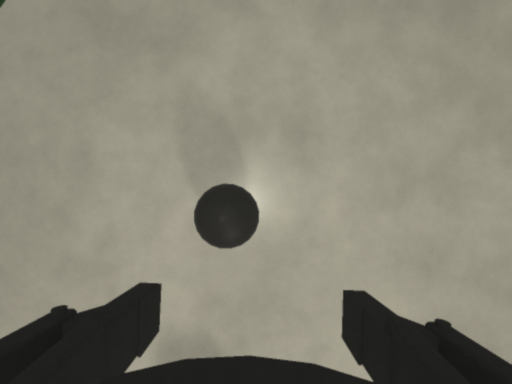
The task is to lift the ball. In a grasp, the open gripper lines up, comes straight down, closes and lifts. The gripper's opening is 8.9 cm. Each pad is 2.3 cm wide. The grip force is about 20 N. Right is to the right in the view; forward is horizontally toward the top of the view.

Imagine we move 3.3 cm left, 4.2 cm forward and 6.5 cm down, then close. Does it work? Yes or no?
Yes
